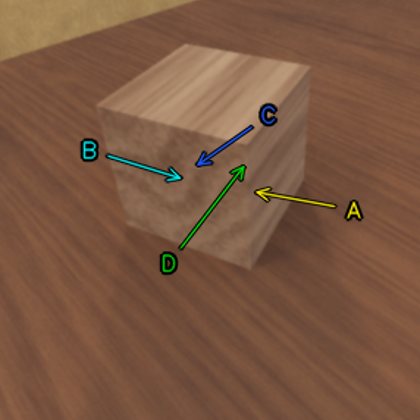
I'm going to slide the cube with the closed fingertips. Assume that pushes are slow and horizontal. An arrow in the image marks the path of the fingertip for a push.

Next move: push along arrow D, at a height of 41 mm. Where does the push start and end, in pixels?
From [180, 248] to [243, 166]

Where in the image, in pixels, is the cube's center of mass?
[215, 148]

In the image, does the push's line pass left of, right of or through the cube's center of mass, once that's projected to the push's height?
Right of it

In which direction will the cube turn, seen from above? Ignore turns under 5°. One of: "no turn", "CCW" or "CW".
CCW
